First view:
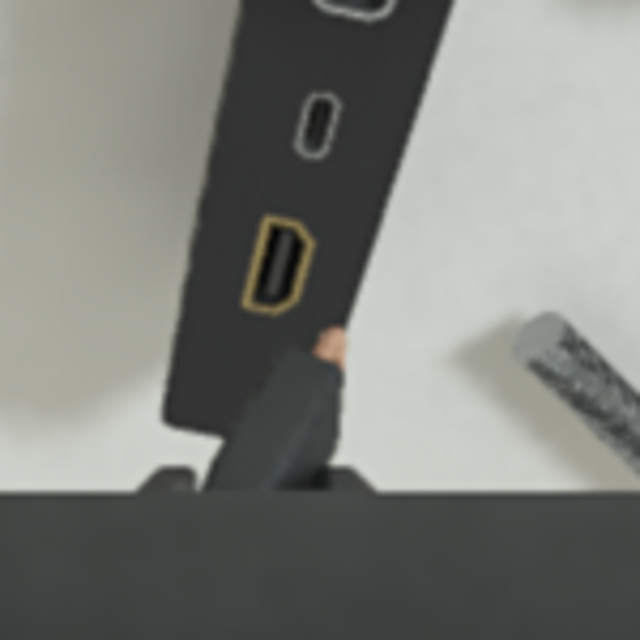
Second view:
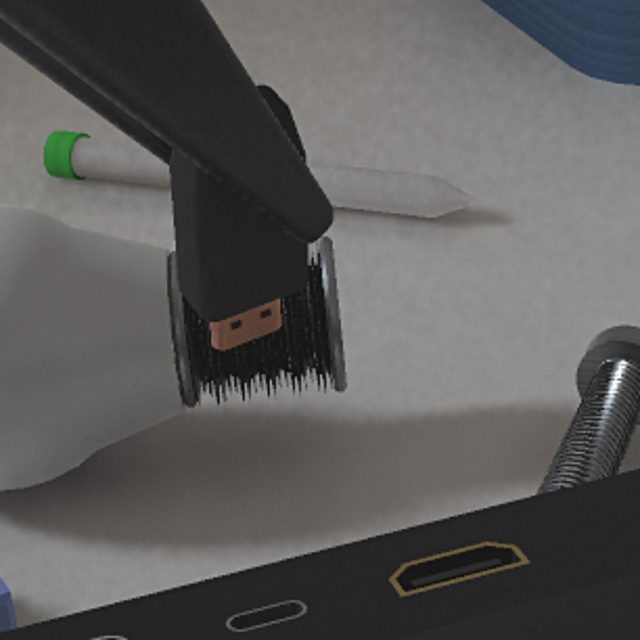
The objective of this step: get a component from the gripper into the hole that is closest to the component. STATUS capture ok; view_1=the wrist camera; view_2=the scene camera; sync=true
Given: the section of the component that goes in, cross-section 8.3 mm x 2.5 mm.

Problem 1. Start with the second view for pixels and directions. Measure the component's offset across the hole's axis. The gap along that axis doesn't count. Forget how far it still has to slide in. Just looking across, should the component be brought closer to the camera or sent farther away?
closer

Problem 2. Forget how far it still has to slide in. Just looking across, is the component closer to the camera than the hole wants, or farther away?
farther away

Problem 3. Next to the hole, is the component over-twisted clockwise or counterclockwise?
counterclockwise

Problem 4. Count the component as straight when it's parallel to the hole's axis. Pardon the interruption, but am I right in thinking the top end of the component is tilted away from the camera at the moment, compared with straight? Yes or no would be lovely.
No

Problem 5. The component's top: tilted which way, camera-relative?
Toward the camera.

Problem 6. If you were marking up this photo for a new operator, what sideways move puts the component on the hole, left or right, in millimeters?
Left, 2 mm

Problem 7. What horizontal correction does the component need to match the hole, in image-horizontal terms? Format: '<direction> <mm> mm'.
left 2 mm

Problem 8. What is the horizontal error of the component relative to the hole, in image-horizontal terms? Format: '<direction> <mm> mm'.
right 2 mm

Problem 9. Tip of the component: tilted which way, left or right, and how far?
3° to the left
